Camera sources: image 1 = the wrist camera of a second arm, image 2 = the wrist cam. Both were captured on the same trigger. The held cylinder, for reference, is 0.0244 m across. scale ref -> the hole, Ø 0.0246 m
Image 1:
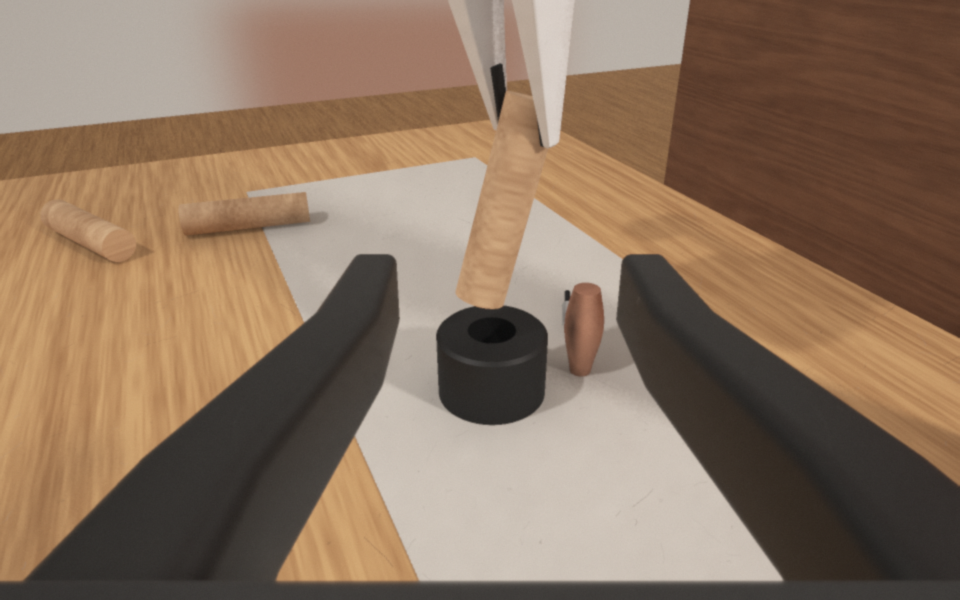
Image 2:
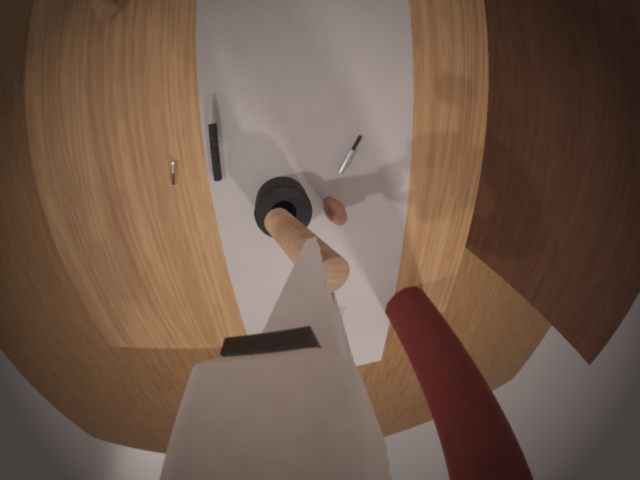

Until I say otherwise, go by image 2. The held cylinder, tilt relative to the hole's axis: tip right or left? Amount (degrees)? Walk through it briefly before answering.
Tip at (277, 221)
50 mm back along its center line: (299, 243)
If it were straight, that would be at (280, 249)
The difference has a component of 20.0 px right
At about 1.42 px/mm, that's 20.0 / 1.42 = 14.1 mm
Its back end leans asin(14.1 / 50) = 16° that way, so its tip points left
=> Left, 16 degrees
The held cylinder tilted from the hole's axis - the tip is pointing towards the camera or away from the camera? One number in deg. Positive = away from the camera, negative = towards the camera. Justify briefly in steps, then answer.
Tip at (277, 221)
50 mm back along its center line: (299, 243)
If it were straight, that would be at (280, 249)
The difference has a component of 1.0 px towards the camera
At about 1.24 px/mm, that's 1.0 / 1.24 = 0.8 mm
Its back end leans asin(0.8 / 50) = 1° that way, so its tip points away from the camera
=> 1
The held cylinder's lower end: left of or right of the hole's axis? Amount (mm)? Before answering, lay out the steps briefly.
Tip at (277, 221), hole at (283, 212)
Gap along the axis ≈ 20.3 mm
Pushed straight in, it lands at (277, 213)
Its miss has a component of 6.8 px left
Scale that way ≈ 1.05 px/mm
Offset = 6.8 / 1.05 = 6.5 mm
=> Left, 6.5 mm
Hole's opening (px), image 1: (491, 330)
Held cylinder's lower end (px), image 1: (479, 297)
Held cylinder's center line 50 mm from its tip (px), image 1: (506, 199)
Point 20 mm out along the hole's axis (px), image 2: (285, 220)
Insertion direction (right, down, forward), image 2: [-0.19, -0.45, 0.87]
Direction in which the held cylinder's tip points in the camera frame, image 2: [-0.45, -0.38, 0.80]
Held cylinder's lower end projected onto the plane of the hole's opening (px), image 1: (479, 332)
